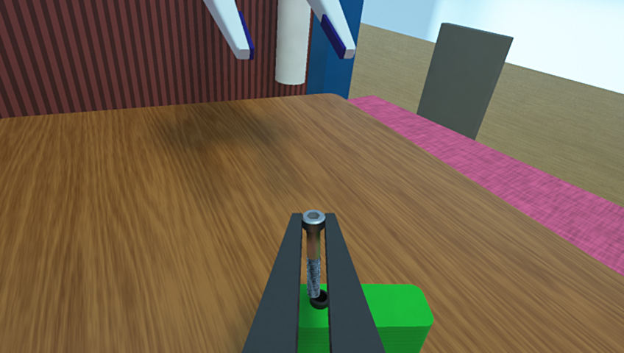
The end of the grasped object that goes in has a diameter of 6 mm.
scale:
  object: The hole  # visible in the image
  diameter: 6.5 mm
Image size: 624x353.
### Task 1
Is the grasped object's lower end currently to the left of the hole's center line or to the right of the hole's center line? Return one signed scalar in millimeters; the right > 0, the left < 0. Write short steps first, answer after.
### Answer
Leading end at (313, 293), hole at (320, 296)
Gap along the axis ≈ 0.5 mm
Pushed straight in, it lands at (313, 293)
Its miss has a component of 7.1 px to the left
Scale that way ≈ 2.21 px/mm
Offset = 7.1 / 2.21 = 3.2 mm
Answer: -3.2

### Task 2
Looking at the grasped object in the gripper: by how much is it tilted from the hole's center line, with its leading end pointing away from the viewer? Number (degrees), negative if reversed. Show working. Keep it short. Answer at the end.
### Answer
Leading end at (313, 293)
30 mm back along its center line: (313, 242)
If it were straight, that would be at (321, 244)
The difference has a component of 1.1 px away from the viewer
At about 1.66 px/mm, that's 1.1 / 1.66 = 0.7 mm
Its rear end leans asin(0.7 / 30) = 1° that way, so its leading end points toward the viewer
Answer: -1

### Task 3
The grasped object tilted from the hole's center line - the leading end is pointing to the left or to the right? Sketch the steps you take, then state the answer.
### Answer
Leading end at (313, 293)
30 mm back along its center line: (313, 242)
If it were straight, that would be at (321, 244)
The difference has a component of 8.0 px to the left
At about 2.44 px/mm, that's 8.0 / 2.44 = 3.3 mm
Its rear end leans asin(3.3 / 30) = 6° that way, so its leading end points to the right
Answer: Right
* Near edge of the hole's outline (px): (319, 302)
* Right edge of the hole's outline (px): (327, 297)
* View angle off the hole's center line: 40 deg
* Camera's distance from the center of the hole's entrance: 16.8 cm
